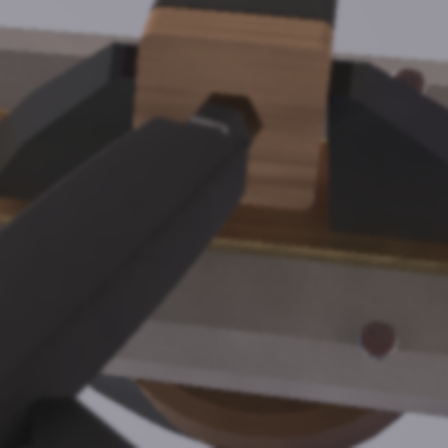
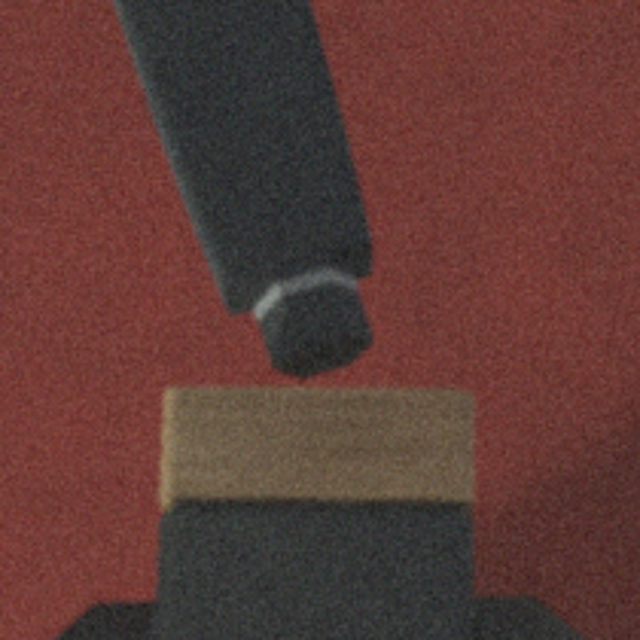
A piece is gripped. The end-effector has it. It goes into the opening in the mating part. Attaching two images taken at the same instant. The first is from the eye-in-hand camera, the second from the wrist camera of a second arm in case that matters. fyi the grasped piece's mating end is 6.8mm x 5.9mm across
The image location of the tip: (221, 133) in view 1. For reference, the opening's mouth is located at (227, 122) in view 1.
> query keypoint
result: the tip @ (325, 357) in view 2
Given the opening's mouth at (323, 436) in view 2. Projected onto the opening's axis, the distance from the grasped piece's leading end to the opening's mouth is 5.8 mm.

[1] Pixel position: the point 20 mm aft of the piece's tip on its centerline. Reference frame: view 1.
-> (129, 222)
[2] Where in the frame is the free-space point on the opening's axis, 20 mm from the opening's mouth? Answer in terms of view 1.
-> (205, 218)
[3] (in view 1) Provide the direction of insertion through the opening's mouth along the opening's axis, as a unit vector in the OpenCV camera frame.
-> [0.25, -0.49, 0.84]
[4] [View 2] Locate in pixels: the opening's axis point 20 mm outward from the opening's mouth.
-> (330, 145)
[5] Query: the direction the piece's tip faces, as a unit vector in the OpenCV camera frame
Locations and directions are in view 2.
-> [0.29, 0.91, -0.31]
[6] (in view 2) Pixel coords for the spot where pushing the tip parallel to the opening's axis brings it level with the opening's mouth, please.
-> (322, 444)
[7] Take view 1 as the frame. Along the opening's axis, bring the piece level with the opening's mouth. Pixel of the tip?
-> (227, 108)
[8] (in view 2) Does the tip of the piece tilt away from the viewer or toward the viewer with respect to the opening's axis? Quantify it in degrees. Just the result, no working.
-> 0°
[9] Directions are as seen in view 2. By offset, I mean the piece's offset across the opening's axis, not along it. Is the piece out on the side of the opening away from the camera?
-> Yes
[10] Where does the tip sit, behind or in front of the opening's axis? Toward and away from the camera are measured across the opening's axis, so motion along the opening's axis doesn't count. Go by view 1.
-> in front
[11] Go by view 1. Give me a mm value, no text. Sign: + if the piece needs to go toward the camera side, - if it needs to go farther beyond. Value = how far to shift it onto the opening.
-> -1.5
